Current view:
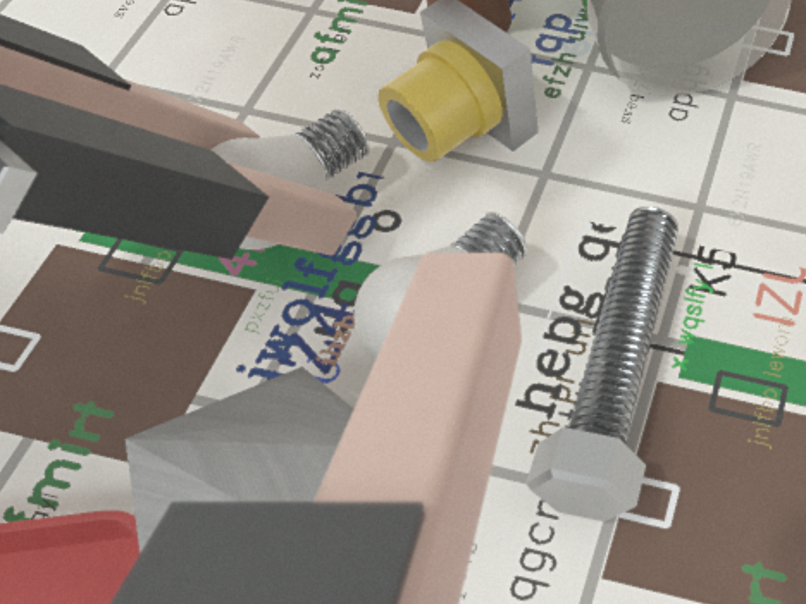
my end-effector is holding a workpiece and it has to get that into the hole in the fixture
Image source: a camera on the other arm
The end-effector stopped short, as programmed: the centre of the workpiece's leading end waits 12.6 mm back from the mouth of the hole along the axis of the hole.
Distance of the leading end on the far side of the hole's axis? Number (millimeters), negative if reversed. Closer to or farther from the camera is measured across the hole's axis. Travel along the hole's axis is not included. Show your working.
Leading end at x=353, y=131, hole at x=407, y=125
Gap along the axis ≈ 12.6 mm
Pushed straight in, it lands at x=385, y=109
Its miss has a component of 8.3 px to the far side
Scale that way ≈ 1.17 px/mm
Offset = 8.3 / 1.17 = 7.1 mm
Answer: 7.1
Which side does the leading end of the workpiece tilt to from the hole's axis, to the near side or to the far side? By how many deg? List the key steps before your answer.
If it were straight, the workpiece would be seen about 71° from end-on
It's seen about 70° from end-on
Its rear end leans 71 - 70 = 1° to the near side, so its leading end points to the far side
Answer: Far side, 1°
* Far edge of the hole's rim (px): x=398, y=131
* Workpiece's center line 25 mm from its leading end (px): x=285, y=173
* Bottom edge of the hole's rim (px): x=425, y=150
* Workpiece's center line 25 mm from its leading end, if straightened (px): x=286, y=176
